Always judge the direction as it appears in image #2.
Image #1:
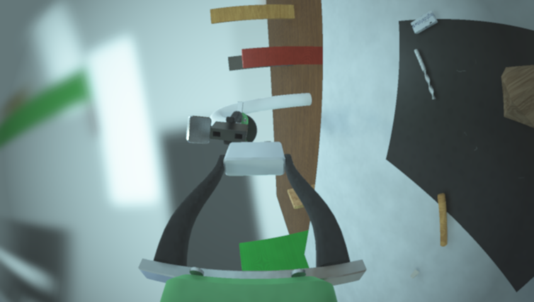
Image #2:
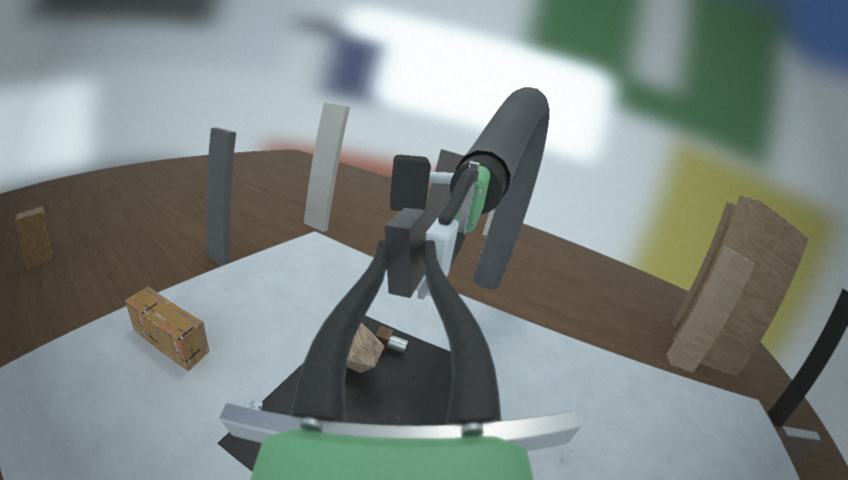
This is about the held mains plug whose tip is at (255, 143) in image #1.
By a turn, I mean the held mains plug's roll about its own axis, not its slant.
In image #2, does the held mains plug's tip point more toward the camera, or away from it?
Toward
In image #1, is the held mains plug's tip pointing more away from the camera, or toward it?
Away
